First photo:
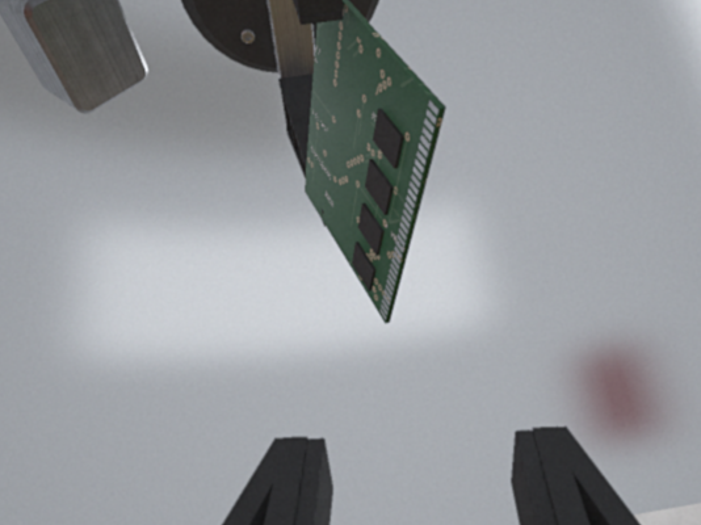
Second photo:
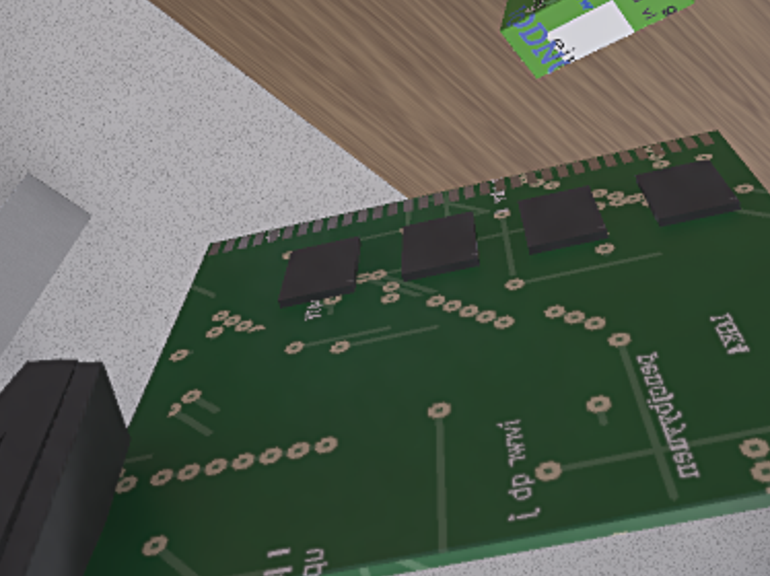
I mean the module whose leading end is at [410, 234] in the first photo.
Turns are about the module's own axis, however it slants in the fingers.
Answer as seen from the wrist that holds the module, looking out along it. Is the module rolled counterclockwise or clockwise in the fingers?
counterclockwise
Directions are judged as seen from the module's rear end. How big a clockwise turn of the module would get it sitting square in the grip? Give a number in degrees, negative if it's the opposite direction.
11
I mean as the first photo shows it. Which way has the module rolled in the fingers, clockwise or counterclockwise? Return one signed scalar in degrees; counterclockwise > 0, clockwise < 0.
-11
